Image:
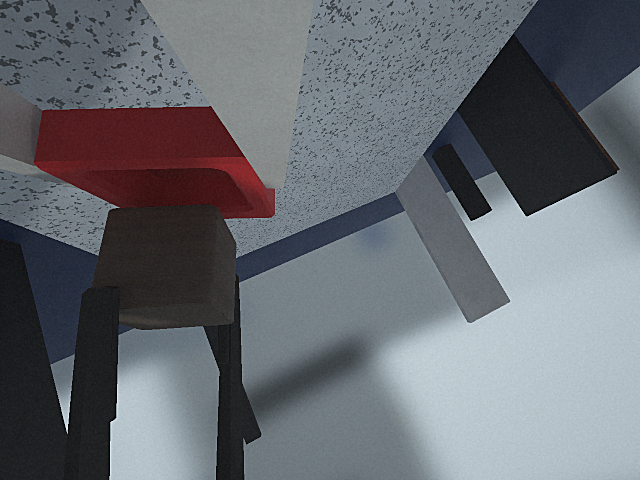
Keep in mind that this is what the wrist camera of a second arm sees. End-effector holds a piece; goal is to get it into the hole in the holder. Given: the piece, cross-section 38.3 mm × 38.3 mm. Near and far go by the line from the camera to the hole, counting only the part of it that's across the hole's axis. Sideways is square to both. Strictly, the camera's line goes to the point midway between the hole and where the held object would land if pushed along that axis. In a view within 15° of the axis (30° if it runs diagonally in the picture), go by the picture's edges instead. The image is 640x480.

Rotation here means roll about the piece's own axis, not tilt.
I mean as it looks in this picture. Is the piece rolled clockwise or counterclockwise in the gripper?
Clockwise

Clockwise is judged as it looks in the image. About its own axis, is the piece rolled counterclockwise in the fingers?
No
